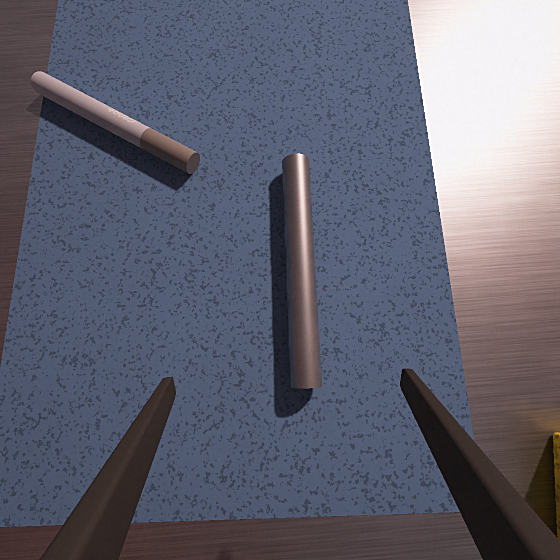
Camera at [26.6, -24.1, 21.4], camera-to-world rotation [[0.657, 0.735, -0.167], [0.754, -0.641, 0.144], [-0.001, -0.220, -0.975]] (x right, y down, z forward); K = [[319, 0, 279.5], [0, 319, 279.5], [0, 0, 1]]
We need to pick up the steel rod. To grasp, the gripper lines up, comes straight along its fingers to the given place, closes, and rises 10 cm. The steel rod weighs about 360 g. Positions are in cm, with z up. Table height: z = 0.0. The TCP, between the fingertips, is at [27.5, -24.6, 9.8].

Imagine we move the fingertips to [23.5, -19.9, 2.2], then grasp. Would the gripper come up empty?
Yes
